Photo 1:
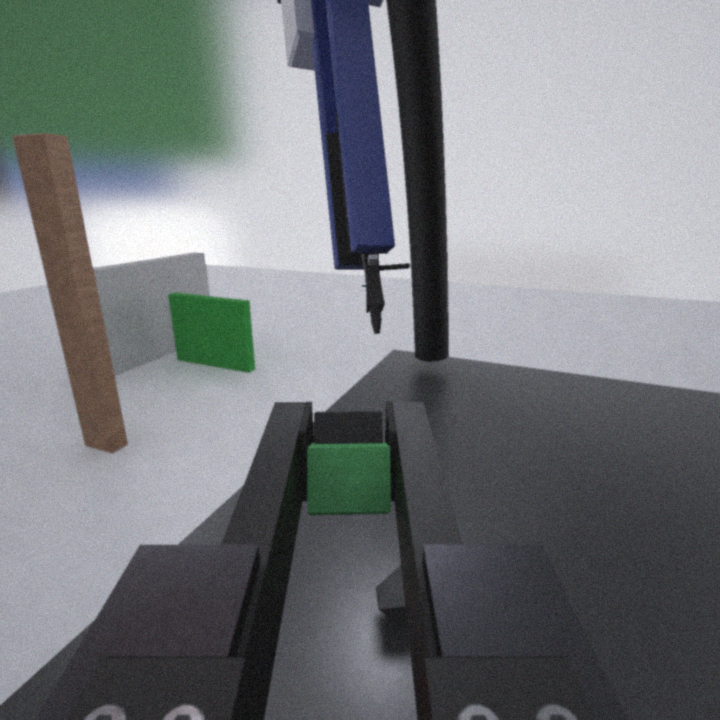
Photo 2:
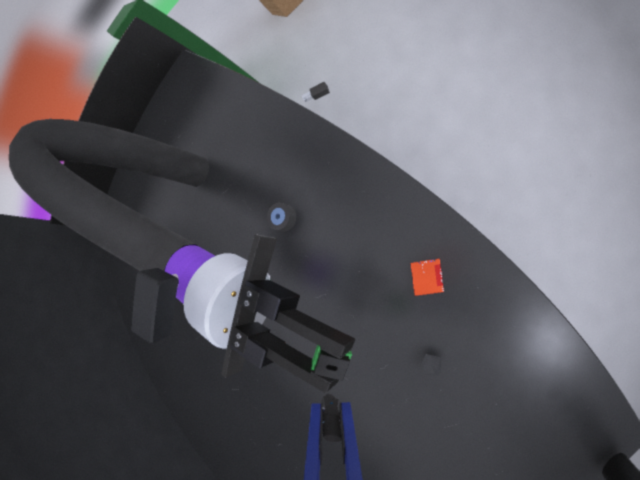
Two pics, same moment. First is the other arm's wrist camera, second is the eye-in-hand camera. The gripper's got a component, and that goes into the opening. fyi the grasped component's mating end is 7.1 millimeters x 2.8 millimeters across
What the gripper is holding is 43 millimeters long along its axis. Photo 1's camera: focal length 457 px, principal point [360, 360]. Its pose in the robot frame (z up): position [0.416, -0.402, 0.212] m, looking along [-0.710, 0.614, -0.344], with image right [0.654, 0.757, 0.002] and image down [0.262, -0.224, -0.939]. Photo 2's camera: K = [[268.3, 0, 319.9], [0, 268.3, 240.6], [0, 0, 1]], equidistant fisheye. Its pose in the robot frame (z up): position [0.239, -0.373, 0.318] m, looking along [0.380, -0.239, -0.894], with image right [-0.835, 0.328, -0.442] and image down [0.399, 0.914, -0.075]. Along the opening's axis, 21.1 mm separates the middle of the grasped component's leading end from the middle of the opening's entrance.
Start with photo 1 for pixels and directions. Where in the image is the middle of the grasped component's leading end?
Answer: [377, 332]
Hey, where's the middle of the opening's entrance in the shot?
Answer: [348, 411]
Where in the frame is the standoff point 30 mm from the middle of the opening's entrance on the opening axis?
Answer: [347, 300]
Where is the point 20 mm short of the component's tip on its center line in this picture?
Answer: [371, 262]
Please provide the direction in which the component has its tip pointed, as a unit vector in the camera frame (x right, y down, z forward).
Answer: [0.08, 0.99, -0.11]
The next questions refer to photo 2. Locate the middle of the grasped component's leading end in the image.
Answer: [329, 394]
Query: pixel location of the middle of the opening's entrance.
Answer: [331, 368]
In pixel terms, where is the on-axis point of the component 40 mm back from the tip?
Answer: [332, 434]
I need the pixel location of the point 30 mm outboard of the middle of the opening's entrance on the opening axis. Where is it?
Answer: [332, 392]
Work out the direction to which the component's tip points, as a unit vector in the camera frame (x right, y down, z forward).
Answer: [0.00, 0.02, 1.00]
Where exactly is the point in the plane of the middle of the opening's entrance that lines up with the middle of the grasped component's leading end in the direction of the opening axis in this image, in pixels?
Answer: [329, 377]
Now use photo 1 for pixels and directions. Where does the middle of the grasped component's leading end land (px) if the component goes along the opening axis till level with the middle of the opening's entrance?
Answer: [378, 410]
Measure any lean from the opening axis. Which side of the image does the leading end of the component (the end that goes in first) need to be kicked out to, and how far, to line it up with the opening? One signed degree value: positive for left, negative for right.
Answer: 4.0°
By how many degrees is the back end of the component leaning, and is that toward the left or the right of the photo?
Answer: 4.0°, toward the left.
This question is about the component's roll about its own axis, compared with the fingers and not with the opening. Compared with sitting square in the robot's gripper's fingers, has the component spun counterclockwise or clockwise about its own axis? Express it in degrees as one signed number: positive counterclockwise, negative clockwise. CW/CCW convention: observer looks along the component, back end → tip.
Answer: -18.1
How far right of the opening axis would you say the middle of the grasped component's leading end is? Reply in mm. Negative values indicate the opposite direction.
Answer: 8.1
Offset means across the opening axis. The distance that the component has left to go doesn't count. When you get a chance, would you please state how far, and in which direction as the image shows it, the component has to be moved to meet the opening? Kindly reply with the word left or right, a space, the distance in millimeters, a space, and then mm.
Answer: left 8.1 mm
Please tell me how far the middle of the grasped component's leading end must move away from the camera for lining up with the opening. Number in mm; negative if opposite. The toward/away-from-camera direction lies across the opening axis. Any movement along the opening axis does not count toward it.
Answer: -0.8
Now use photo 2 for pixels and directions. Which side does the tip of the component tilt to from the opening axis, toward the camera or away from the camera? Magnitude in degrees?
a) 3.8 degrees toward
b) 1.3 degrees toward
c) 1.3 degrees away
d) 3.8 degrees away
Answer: d
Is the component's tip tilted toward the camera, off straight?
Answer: No.
